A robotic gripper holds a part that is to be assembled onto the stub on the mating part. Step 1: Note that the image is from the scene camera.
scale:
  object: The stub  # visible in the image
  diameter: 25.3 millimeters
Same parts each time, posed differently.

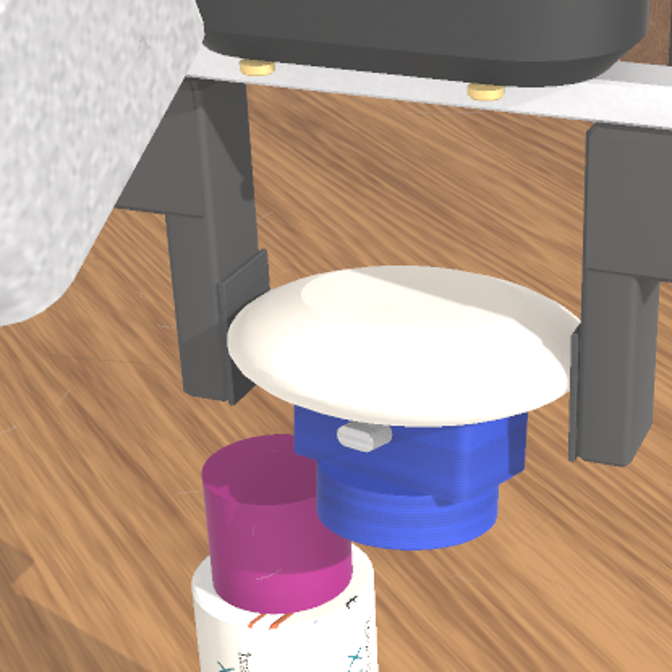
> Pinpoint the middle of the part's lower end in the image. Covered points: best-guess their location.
(407, 512)
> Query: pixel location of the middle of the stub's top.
(274, 468)
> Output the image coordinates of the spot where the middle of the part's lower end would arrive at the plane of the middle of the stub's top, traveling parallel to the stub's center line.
(407, 522)
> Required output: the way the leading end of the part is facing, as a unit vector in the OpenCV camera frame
[-0.06, 0.92, 0.38]

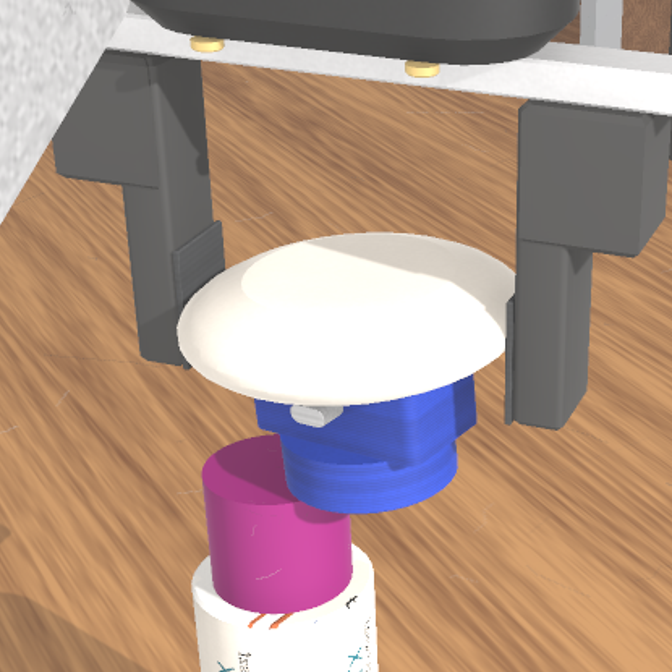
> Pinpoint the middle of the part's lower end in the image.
(372, 471)
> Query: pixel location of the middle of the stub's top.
(274, 468)
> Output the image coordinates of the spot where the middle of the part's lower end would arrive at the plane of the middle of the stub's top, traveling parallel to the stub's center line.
(372, 477)
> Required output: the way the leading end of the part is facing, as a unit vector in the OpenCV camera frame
[0.05, 0.88, 0.48]

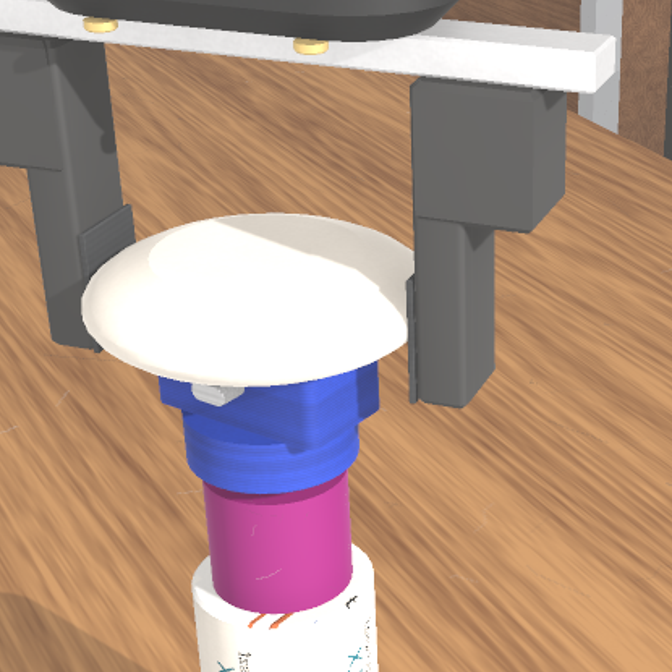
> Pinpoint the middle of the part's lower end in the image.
(273, 451)
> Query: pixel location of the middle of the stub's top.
(274, 468)
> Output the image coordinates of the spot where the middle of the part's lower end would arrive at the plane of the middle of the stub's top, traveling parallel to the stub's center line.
(274, 468)
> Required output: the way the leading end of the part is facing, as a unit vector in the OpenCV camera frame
[-0.01, 0.87, 0.49]

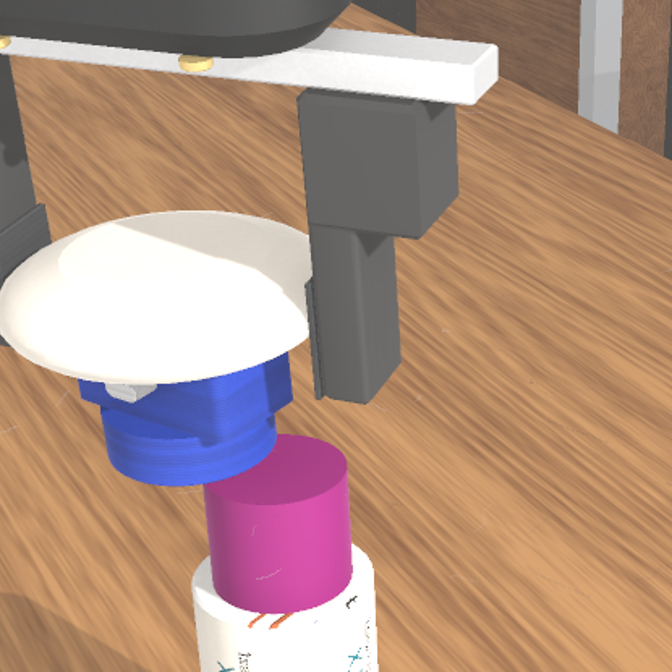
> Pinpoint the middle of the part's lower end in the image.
(193, 443)
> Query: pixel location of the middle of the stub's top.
(274, 468)
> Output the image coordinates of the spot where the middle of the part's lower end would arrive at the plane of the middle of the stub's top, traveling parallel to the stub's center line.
(193, 447)
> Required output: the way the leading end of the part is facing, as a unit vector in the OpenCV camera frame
[0.01, 0.86, 0.51]

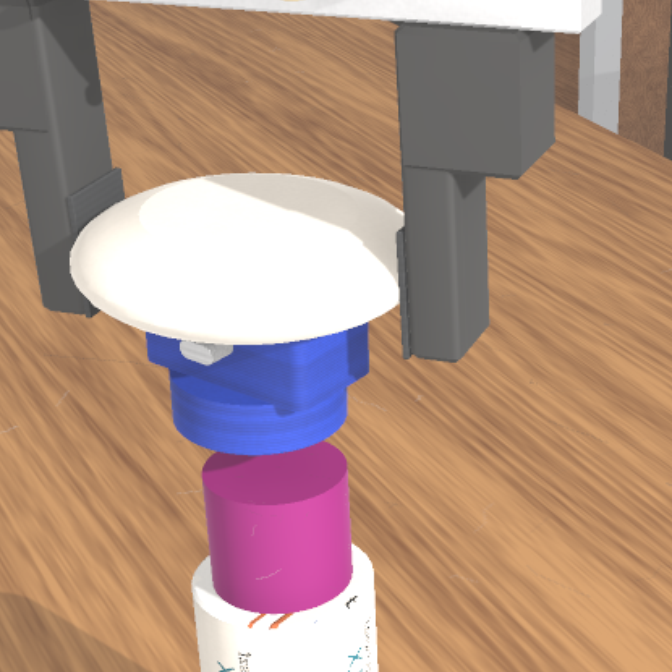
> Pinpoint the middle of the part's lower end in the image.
(260, 413)
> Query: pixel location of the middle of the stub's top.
(274, 468)
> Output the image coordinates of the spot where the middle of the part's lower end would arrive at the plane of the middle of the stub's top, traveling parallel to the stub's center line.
(264, 465)
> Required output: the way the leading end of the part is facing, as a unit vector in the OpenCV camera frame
[-0.04, 0.87, 0.50]
